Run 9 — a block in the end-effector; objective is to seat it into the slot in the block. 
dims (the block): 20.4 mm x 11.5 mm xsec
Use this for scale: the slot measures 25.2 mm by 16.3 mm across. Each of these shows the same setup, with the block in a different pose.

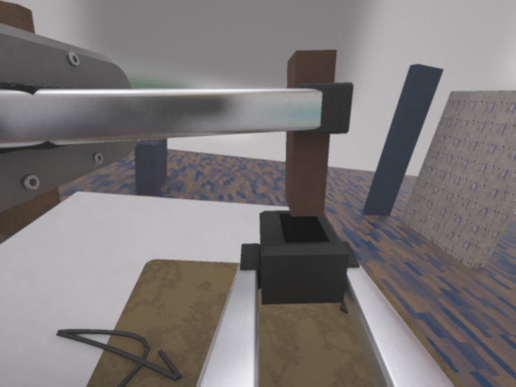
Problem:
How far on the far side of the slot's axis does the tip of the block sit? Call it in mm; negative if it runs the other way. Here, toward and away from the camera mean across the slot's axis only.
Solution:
0

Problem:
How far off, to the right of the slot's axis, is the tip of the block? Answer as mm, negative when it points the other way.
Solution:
0

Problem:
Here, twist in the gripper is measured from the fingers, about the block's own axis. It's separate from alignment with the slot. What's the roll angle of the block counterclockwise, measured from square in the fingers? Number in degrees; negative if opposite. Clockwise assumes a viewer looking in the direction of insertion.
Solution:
0

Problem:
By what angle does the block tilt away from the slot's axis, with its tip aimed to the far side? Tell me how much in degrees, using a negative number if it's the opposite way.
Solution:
0

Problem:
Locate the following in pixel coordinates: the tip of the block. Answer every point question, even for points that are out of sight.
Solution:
[302, 204]

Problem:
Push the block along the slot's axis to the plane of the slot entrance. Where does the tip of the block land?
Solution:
[301, 225]

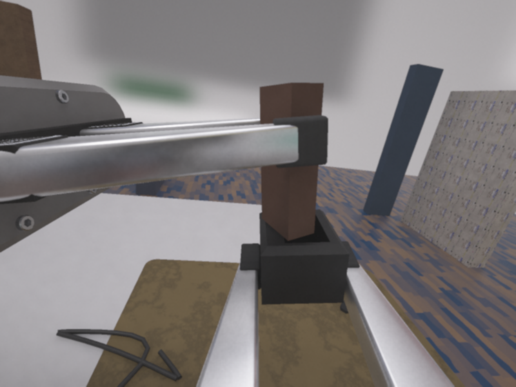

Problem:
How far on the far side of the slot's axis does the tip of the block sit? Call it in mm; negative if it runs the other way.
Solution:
-2

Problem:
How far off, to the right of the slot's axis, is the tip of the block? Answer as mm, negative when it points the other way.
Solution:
-6

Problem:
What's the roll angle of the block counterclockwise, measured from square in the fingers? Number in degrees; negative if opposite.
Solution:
26

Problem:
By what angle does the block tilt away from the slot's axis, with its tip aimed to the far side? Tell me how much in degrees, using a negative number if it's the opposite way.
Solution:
0

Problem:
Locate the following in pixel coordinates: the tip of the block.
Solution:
[286, 225]

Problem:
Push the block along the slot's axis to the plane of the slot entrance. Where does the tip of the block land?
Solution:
[286, 227]

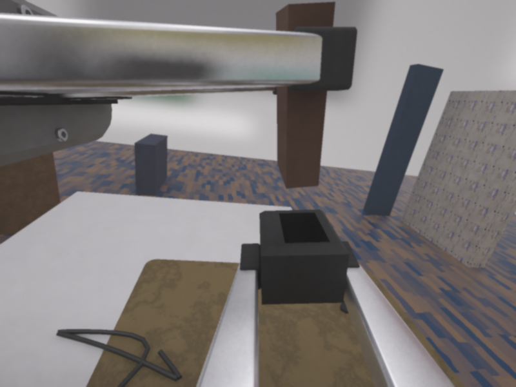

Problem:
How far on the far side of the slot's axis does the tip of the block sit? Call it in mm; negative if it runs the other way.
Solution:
2

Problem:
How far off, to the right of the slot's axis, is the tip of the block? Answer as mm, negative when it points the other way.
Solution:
-3

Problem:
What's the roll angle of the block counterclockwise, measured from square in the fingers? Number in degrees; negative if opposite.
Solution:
0

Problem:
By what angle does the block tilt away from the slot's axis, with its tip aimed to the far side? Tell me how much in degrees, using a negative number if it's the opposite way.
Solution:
11

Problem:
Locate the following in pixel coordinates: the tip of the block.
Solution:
[296, 174]

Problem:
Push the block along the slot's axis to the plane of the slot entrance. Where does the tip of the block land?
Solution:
[294, 223]

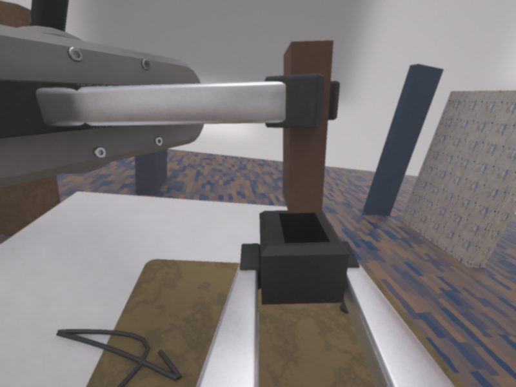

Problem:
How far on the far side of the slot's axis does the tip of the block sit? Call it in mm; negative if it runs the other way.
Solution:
-2

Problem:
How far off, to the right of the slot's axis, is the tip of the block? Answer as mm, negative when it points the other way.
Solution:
-1

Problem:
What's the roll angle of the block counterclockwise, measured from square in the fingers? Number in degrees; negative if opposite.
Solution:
25

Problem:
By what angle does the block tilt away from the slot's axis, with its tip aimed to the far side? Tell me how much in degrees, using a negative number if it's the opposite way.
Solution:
0

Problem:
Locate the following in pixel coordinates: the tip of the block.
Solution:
[300, 201]

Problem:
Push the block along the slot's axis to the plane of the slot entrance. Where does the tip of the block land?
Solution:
[299, 227]

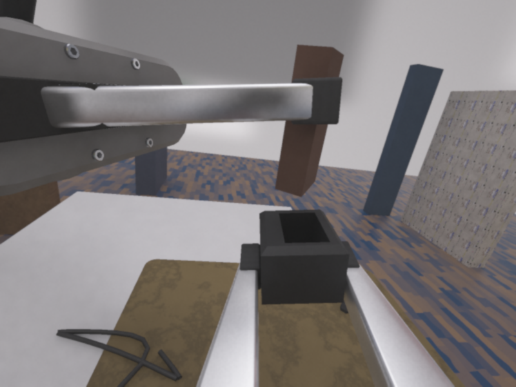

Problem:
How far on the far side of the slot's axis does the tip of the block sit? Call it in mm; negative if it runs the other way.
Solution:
13

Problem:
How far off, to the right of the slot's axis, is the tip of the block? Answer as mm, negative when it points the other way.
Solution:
-3

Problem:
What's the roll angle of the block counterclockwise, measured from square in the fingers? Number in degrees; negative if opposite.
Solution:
-13

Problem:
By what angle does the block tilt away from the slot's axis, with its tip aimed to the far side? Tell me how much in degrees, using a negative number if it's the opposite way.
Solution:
4

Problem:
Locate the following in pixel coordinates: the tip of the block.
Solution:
[296, 185]

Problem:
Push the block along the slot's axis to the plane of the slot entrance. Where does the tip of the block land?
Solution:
[295, 212]

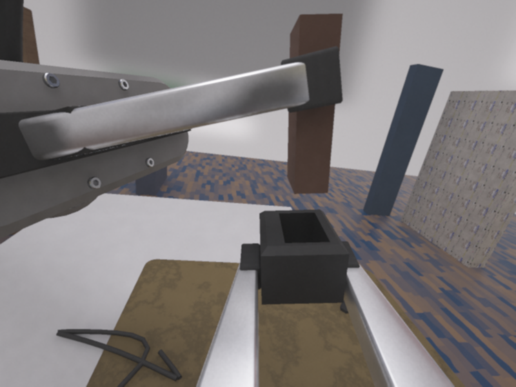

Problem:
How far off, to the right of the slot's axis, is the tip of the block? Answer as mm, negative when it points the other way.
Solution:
1

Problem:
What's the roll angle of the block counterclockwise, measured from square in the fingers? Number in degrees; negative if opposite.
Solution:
15

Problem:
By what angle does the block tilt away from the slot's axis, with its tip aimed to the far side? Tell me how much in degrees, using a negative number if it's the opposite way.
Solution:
0

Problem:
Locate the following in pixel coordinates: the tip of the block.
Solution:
[305, 184]

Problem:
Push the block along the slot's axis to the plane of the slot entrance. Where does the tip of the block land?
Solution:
[303, 226]

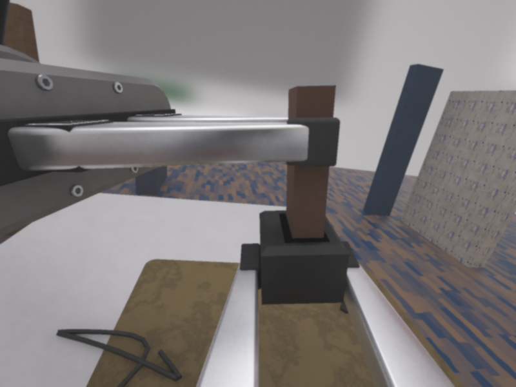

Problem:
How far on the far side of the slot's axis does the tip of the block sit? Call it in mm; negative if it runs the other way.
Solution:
1

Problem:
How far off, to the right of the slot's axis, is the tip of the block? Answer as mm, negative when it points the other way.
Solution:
1

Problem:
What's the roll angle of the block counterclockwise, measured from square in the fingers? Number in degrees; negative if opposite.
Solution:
11

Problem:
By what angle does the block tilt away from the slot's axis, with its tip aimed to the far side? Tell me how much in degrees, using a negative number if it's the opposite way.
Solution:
0

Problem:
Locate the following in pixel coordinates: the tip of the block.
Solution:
[303, 224]

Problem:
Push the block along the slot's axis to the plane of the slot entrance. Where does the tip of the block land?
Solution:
[303, 225]

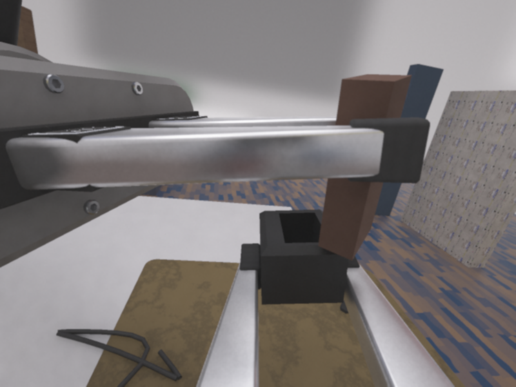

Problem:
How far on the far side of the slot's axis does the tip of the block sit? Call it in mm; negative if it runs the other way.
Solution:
-8

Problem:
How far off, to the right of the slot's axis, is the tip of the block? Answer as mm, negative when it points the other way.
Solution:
16

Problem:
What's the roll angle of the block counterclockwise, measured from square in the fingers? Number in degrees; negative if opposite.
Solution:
-23

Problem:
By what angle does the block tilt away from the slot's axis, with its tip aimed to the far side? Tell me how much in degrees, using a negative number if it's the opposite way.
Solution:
8

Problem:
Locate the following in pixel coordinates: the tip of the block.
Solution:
[345, 236]

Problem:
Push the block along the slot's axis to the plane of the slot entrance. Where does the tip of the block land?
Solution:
[345, 241]
